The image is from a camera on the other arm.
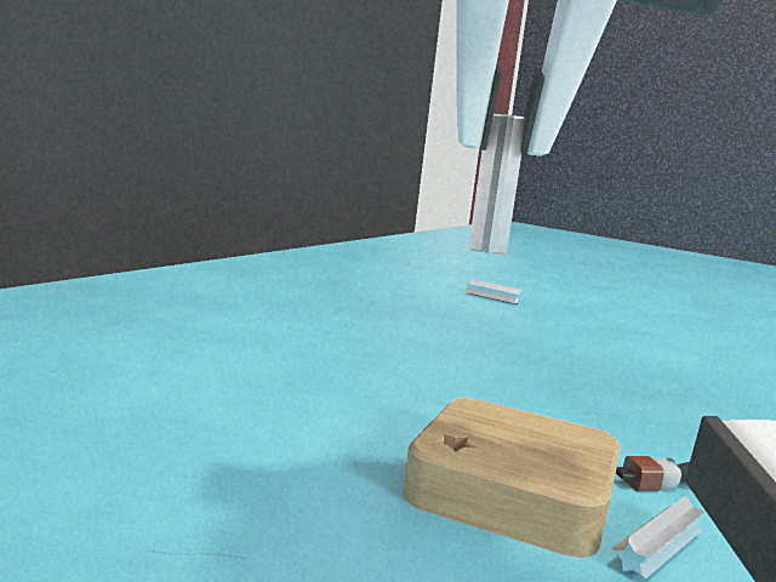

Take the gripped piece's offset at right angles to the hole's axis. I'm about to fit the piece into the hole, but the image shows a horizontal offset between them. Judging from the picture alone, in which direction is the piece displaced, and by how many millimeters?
Right, 1 mm.
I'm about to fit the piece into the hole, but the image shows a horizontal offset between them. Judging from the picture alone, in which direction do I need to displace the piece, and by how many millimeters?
Left, 1 mm.
